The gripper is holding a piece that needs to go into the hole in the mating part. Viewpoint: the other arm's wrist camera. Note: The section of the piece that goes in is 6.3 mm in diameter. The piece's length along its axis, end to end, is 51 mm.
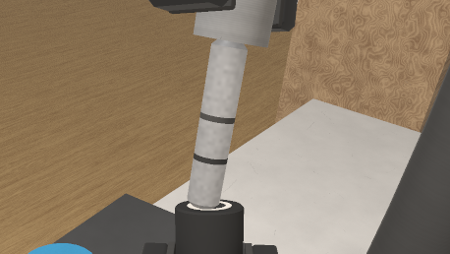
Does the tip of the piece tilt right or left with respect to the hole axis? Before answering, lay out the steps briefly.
Tip at (202, 205)
30 mm back along its center line: (230, 40)
If it were straight, that would be at (201, 39)
The difference has a component of 28.5 px right
At about 5.74 px/mm, that's 28.5 / 5.74 = 5.0 mm
Its tail end leans asin(5.0 / 30) = 10° that way, so its tip points left
Answer: left

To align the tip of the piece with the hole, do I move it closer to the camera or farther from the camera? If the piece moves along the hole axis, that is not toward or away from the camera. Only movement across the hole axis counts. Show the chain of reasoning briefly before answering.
Tip at (202, 205), hole at (209, 205)
Gap along the axis ≈ 1.0 mm
Pushed straight in, it lands at (202, 210)
Its miss has a component of 5.0 px closer to the camera
Scale that way ≈ 1.09 px/mm
Offset = 5.0 / 1.09 = 4.6 mm
Answer: farther

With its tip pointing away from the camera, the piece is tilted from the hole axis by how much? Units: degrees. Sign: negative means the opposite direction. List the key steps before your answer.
If it were straight, the piece would be seen about 78° from end-on
It's seen about 71° from end-on
Its tail end leans 78 - 71 = 7° closer to the camera, so its tip points farther from the camera
Answer: 7
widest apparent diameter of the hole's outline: 33 px
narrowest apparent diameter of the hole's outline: 7 px
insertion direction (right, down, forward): [0.00, 0.96, 0.27]
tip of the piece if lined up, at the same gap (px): (209, 200)
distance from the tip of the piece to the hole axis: 4.7 mm
